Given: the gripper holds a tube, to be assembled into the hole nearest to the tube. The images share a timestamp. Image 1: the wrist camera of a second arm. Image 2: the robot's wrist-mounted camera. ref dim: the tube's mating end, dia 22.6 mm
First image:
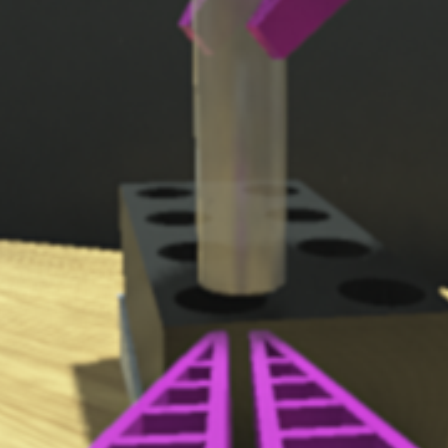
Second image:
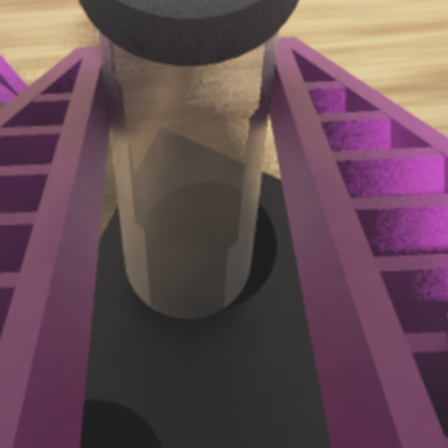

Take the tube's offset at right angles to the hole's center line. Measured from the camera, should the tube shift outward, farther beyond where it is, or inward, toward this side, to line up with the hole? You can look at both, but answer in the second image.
Outward
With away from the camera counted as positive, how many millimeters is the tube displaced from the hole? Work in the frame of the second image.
-4.3 mm
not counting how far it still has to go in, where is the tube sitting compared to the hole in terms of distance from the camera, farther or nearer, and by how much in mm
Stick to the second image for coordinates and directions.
nearer, 4.3 mm
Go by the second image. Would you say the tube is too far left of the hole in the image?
Yes
